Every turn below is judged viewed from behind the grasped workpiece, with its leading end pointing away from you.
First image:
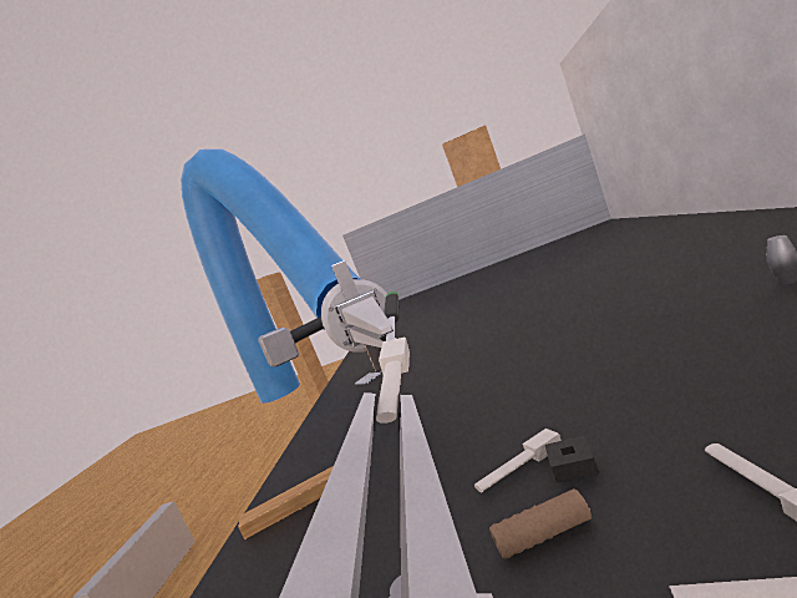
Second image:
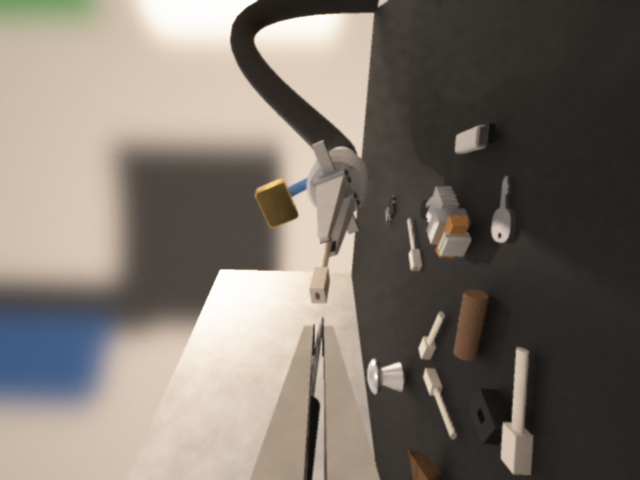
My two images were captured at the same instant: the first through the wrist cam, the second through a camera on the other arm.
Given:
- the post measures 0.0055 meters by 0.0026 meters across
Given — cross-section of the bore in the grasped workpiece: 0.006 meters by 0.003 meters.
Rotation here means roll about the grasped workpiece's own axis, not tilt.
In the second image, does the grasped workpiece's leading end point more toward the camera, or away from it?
toward
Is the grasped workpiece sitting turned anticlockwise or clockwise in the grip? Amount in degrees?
16.6° anticlockwise
